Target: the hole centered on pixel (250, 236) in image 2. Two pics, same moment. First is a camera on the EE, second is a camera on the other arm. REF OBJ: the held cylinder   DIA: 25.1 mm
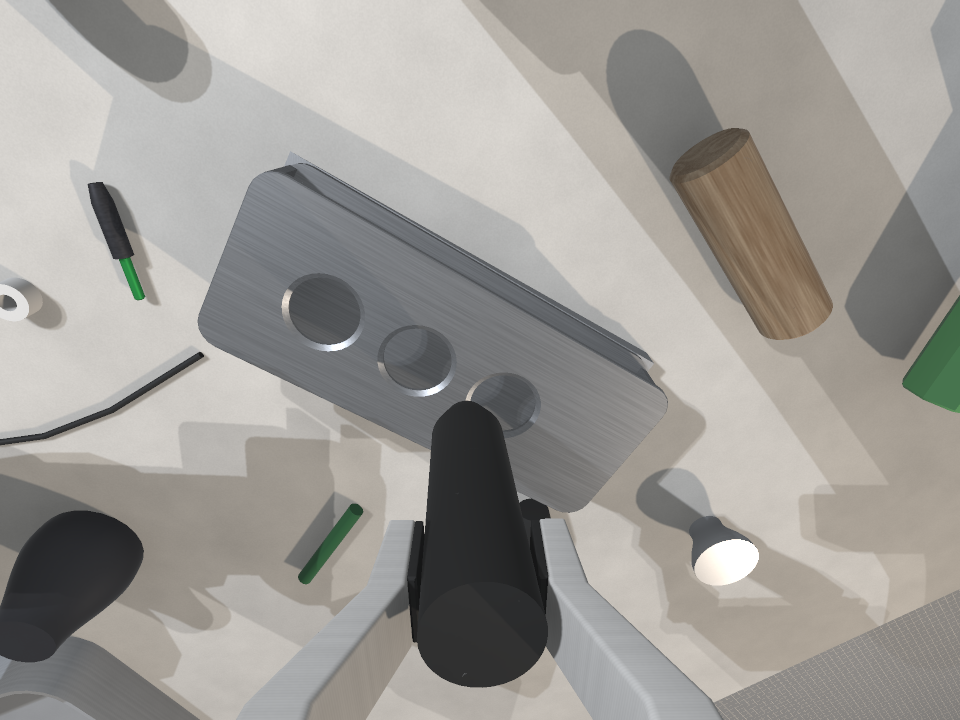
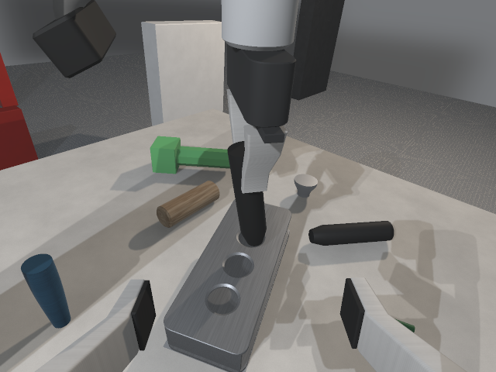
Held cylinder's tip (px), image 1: (466, 420)
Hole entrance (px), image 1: (502, 406)
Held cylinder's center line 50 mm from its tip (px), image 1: (471, 490)
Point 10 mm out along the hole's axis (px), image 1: (504, 419)
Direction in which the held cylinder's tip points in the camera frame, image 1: [-0.05, -0.29, 0.96]
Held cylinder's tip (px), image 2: (254, 240)
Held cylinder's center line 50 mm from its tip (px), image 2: (249, 200)
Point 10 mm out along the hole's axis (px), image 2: (251, 229)
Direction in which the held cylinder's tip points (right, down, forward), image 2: [0.10, 0.80, 0.58]
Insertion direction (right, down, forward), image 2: [-0.05, 0.80, 0.60]
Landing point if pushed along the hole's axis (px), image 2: (254, 247)
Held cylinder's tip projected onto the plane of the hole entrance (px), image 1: (466, 407)

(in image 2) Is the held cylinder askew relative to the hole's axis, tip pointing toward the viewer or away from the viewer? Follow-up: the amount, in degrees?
0 degrees

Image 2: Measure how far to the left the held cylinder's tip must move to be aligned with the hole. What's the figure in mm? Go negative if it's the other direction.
4.3

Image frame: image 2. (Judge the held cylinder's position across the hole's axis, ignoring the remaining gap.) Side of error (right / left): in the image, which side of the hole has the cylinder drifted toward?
Right

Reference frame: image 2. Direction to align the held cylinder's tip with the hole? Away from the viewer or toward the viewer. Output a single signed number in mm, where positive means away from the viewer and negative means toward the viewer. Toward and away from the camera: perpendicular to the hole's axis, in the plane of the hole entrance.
13.7

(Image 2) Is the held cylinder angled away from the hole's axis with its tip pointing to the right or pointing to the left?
Right

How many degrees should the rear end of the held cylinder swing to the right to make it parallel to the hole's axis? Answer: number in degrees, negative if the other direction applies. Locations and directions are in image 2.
9
